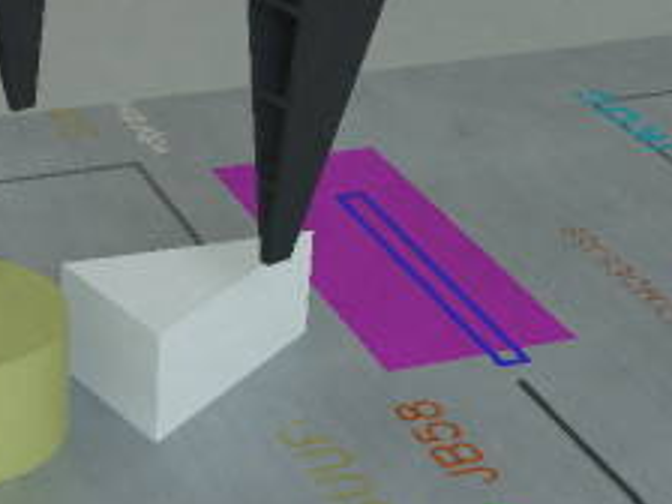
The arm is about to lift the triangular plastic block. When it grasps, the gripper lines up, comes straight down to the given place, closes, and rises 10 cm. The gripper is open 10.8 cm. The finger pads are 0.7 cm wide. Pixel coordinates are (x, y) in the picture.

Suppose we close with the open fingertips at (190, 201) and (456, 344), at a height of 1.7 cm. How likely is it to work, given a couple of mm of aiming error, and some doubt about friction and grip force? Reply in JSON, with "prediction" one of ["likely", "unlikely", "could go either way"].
{"prediction": "could go either way"}
